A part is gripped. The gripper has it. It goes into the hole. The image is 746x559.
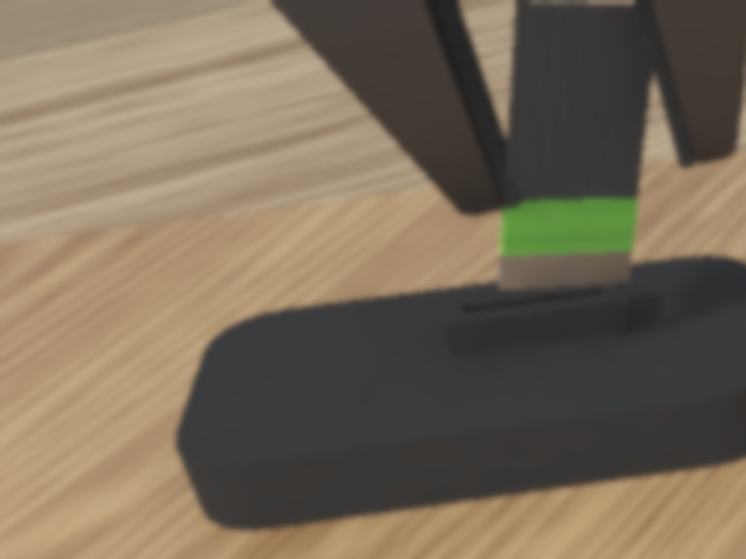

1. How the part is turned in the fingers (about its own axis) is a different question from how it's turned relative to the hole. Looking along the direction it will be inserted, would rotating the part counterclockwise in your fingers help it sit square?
No

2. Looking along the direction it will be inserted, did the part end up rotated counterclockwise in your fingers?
Yes

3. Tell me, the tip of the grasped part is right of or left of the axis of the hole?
Right

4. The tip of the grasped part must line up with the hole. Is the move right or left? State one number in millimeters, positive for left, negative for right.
3.6

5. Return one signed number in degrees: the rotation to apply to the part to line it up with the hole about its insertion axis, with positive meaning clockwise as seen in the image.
18

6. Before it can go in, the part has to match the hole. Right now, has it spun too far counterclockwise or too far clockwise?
counterclockwise

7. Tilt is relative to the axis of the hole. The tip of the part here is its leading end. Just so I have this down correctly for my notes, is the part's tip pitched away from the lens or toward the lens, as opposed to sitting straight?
Away

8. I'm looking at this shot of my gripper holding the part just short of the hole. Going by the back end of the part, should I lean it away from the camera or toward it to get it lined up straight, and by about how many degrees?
Away from the camera, 8°

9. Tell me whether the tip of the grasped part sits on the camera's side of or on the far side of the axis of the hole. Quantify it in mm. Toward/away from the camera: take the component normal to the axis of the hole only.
Camera's side, 8.7 mm

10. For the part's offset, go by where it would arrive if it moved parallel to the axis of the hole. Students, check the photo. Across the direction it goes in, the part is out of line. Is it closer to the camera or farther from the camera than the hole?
Closer

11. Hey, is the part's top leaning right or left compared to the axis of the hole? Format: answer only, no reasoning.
Right

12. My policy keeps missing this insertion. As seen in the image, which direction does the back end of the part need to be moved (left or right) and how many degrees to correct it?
Left, 15 degrees

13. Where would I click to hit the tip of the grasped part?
(564, 283)

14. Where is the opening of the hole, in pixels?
(533, 298)

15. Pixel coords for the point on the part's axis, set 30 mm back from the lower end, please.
(588, 7)

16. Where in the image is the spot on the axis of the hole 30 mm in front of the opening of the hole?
(467, 23)

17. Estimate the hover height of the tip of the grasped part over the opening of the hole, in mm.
5.0 mm

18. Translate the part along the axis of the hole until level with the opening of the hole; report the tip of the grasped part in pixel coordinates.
(574, 326)

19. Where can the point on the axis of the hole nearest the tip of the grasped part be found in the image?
(523, 256)
